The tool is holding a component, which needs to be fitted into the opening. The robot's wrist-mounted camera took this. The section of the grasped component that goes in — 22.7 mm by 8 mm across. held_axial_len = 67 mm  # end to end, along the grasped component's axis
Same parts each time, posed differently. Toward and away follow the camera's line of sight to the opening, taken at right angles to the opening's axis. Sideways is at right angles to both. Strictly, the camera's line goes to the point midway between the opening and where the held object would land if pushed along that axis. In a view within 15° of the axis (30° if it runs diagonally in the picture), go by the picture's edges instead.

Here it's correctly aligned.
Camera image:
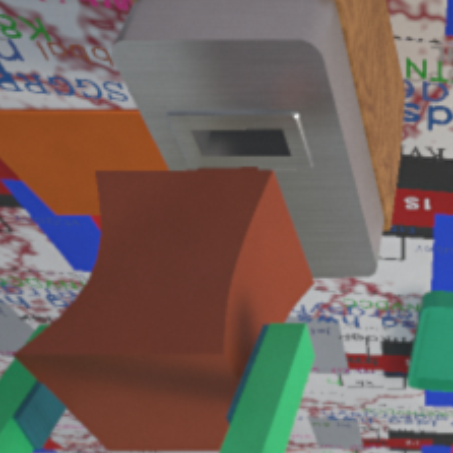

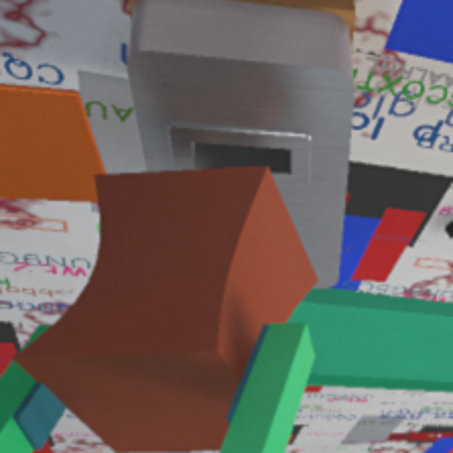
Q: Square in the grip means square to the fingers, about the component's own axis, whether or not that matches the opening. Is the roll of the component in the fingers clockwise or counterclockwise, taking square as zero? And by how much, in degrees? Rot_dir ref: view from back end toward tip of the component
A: 3 degrees counterclockwise

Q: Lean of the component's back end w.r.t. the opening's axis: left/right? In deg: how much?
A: 11 degrees left

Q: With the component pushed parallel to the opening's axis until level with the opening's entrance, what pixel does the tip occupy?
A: (233, 160)

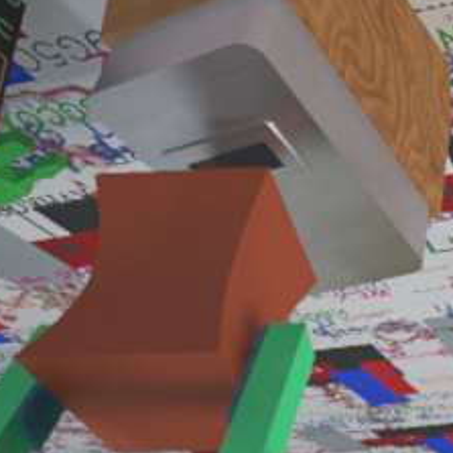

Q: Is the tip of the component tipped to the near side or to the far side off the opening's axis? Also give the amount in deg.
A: 3 degrees to the far side

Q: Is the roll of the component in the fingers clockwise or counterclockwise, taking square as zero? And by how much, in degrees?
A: 2 degrees counterclockwise

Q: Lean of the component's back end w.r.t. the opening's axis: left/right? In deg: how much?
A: 0 degrees

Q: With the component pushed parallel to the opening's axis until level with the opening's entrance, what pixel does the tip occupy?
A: (235, 165)
